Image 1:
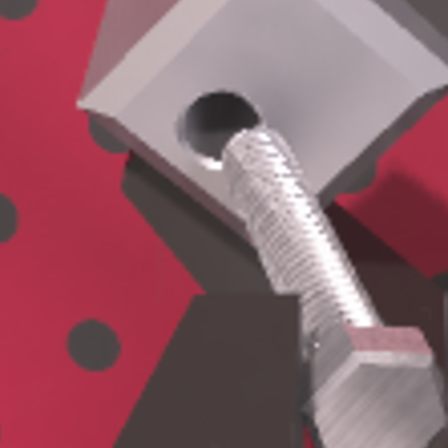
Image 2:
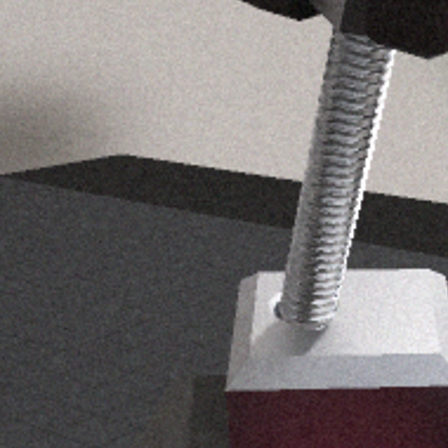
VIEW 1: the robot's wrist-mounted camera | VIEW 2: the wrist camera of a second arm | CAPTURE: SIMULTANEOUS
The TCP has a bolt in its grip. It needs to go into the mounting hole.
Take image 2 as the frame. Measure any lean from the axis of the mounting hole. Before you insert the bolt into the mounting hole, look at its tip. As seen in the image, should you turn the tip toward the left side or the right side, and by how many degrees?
The right side, 11 degrees

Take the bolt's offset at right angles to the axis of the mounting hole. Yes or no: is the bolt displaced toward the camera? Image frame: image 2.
Yes

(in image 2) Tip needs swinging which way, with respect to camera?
Toward the camera.
